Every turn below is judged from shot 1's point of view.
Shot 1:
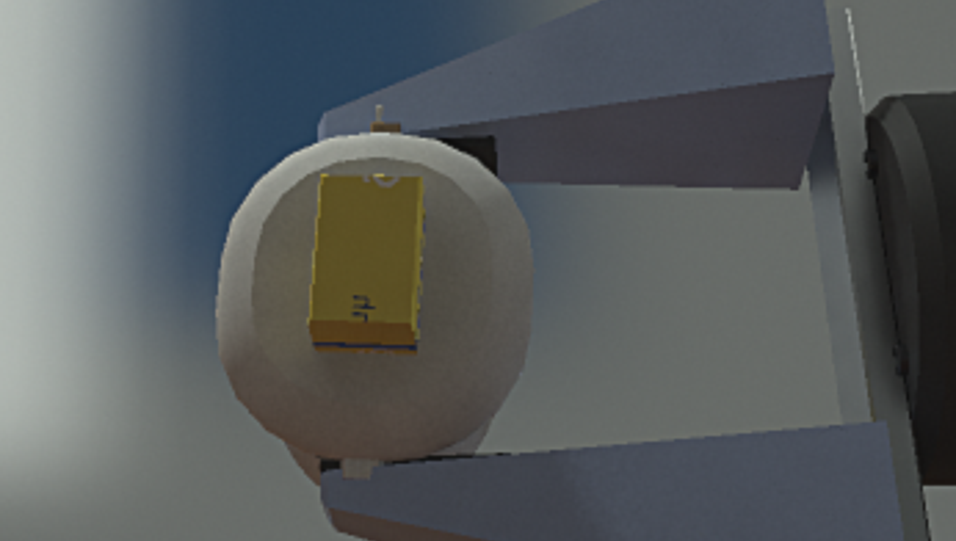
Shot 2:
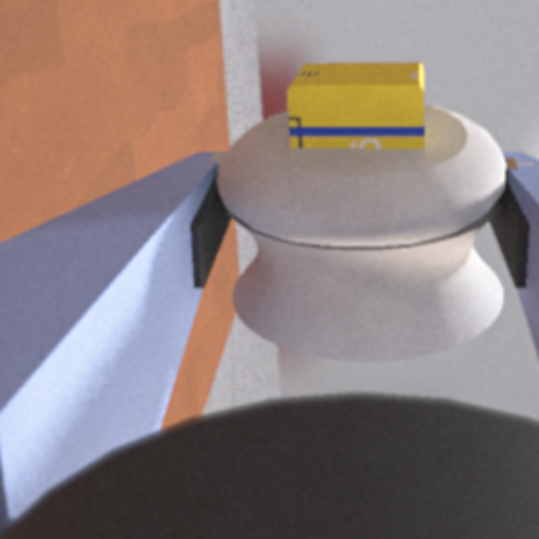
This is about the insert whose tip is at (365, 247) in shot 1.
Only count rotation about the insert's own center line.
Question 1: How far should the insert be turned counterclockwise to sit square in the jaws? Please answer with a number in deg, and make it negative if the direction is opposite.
5

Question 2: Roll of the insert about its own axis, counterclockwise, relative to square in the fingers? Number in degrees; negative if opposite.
-5
